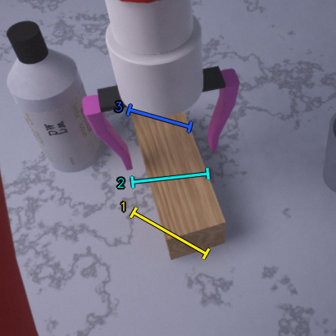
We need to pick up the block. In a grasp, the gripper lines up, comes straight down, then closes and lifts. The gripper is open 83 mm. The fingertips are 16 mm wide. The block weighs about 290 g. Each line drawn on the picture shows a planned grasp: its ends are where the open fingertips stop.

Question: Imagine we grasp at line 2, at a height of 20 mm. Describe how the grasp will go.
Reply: It's held firmly, and lifts cleanly.
